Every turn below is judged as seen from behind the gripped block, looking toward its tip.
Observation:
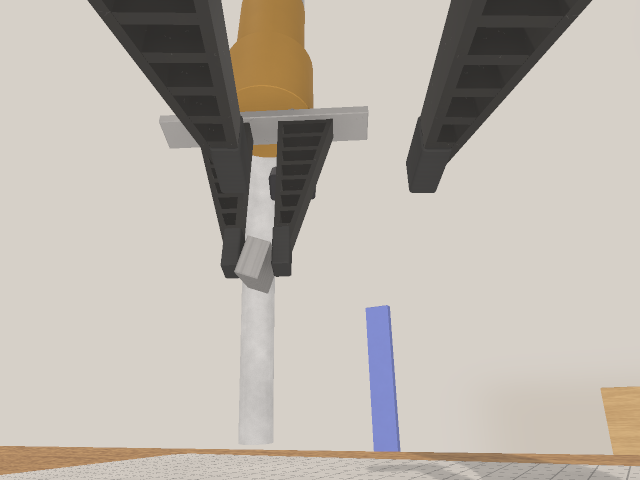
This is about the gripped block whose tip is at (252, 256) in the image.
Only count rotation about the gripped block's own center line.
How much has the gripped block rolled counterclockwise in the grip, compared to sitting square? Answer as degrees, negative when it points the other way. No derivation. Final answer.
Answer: +19
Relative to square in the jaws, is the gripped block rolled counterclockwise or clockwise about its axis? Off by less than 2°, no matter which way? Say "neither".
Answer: counterclockwise
